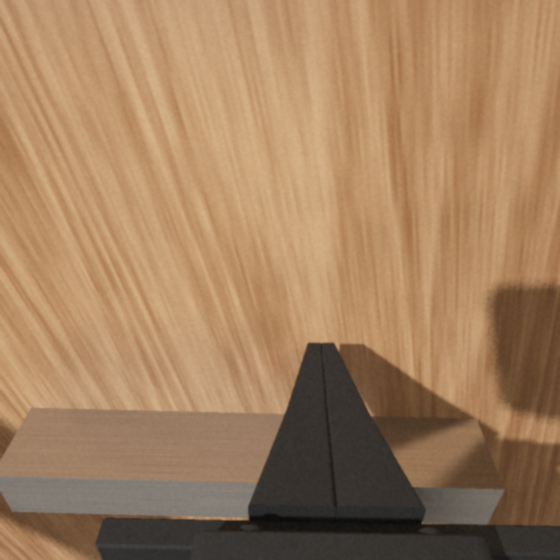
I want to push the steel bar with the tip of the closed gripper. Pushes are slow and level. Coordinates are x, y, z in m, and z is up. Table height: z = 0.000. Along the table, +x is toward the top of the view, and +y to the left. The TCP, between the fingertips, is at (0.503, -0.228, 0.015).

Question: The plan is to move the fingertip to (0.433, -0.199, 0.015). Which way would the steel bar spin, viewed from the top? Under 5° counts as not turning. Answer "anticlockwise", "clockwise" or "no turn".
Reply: no turn

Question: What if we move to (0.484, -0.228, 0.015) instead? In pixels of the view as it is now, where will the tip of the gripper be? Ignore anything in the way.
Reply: (317, 393)
